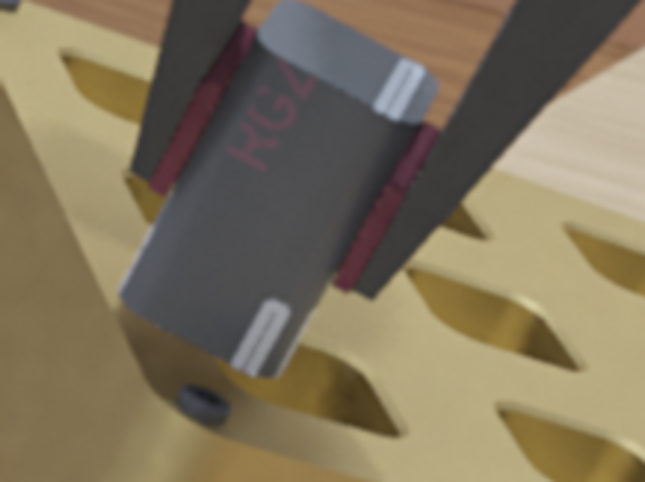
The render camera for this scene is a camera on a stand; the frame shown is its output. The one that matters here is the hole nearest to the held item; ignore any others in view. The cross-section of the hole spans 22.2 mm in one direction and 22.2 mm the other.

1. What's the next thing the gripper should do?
Swing the held item's rear end 2 degrees left and 5 degrees away from the camera, pivoting on its tip. Twist it 26 degrees counterclockwise, as seen from its rear end. Move the held item 12.2 mm right and 5.1 mm away from the camera. Then guide it straight in.
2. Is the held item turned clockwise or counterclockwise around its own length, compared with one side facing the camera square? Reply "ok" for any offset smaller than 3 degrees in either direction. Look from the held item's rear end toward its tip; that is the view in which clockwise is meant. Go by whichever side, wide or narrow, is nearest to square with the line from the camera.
ok
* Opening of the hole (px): (302, 373)
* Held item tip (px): (211, 312)
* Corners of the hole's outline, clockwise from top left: (192, 303), (360, 355), (413, 443), (239, 391)
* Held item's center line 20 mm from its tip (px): (291, 167)
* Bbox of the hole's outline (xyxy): [192, 303, 413, 443]
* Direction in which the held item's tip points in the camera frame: [-0.51, 0.81, 0.28]
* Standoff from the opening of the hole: 3.6 mm
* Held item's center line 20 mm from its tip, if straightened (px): (287, 159)
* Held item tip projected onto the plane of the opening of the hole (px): (197, 339)
